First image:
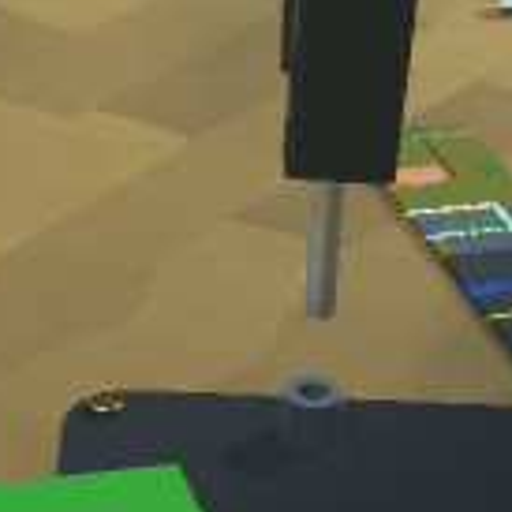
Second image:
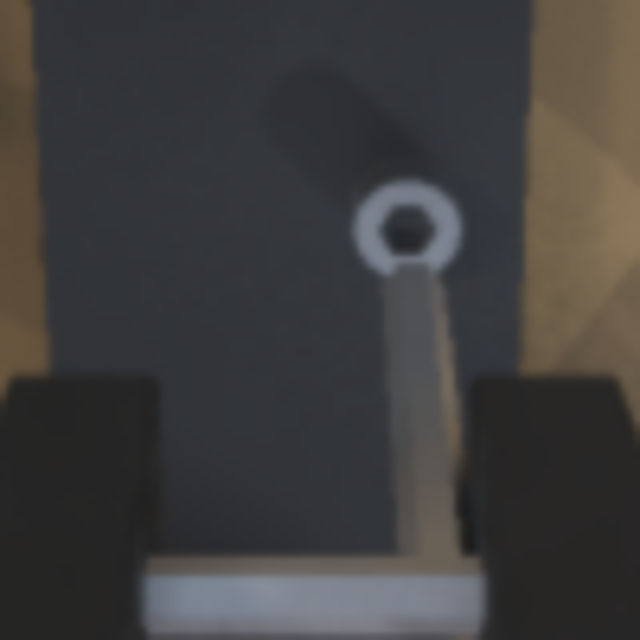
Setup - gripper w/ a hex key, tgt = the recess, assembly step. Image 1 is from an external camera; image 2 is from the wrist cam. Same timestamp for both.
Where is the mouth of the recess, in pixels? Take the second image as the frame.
[407, 231]
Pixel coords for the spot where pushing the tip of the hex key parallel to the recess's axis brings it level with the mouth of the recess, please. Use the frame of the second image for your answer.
[407, 230]
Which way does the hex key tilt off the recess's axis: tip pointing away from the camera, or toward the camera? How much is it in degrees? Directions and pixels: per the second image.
0 degrees
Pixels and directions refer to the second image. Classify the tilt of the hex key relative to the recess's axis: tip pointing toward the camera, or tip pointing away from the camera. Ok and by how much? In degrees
0 degrees
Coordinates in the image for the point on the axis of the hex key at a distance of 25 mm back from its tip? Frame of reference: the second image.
[425, 427]
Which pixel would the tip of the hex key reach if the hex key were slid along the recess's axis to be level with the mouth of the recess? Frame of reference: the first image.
[312, 391]
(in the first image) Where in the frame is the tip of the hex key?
[318, 313]
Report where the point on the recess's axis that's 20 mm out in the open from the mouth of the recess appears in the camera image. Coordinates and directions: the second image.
[416, 332]
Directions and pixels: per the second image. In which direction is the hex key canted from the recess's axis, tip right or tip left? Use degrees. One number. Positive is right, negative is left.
0
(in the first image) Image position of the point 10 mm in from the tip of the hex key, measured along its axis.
[323, 241]
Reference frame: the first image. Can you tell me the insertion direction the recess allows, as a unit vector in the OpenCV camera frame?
[-0.04, 0.80, 0.60]
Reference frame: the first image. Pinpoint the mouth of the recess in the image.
[312, 391]
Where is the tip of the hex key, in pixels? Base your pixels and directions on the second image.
[412, 285]
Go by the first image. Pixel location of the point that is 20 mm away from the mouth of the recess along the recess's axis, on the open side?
[323, 251]
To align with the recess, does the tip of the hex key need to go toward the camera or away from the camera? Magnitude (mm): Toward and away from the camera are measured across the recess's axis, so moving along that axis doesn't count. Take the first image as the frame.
0.0 mm
